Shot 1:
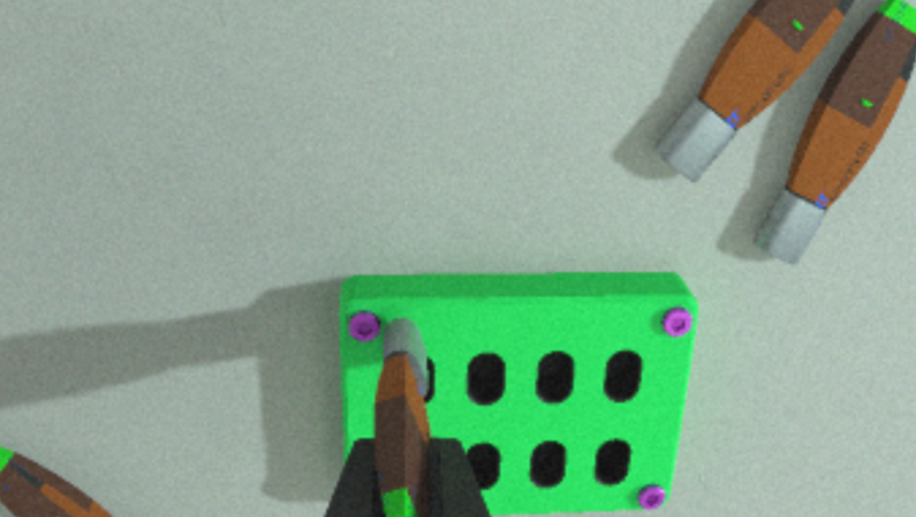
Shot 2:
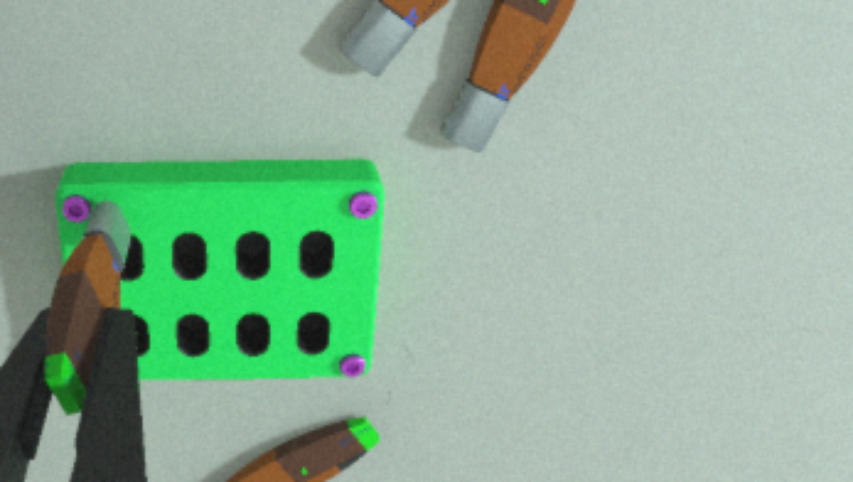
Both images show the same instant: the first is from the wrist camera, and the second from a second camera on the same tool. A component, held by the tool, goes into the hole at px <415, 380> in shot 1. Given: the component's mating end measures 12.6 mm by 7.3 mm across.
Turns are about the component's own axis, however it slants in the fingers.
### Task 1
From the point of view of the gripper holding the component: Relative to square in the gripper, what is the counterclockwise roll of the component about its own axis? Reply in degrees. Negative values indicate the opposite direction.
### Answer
19

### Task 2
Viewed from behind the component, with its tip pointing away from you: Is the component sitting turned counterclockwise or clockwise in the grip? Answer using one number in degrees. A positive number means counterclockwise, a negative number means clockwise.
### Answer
19

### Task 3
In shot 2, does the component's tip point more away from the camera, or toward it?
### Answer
Away

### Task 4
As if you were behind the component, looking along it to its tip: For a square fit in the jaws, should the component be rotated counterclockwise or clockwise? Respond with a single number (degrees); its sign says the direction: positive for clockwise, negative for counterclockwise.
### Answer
19
